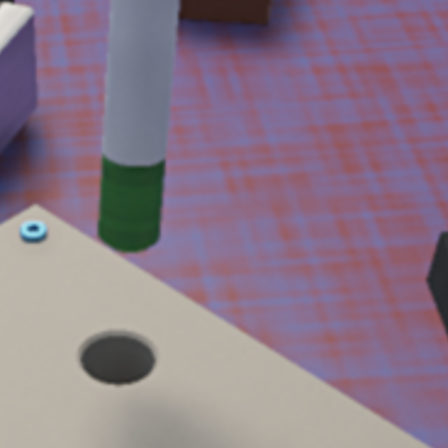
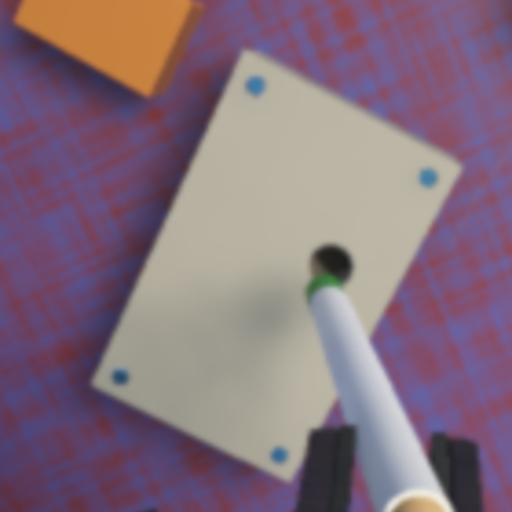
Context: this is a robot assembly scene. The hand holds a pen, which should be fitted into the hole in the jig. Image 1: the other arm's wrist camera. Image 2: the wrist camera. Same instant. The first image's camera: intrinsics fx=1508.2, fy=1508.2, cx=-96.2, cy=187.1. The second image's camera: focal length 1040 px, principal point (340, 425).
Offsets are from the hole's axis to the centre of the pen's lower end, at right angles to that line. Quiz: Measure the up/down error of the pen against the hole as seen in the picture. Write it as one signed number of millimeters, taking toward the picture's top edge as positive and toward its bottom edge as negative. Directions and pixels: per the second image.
-1.5 mm
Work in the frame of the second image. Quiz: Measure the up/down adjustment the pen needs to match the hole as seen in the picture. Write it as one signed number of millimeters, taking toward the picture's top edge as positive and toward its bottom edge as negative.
+1.5 mm
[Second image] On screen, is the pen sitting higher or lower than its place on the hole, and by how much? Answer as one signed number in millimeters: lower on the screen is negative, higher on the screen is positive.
-1.5 mm
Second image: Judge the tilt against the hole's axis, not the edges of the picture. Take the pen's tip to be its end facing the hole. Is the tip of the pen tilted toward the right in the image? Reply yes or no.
no
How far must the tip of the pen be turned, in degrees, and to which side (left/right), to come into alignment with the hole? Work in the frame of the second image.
9 degrees, right
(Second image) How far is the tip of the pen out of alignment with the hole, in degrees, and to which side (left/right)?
9 degrees, left
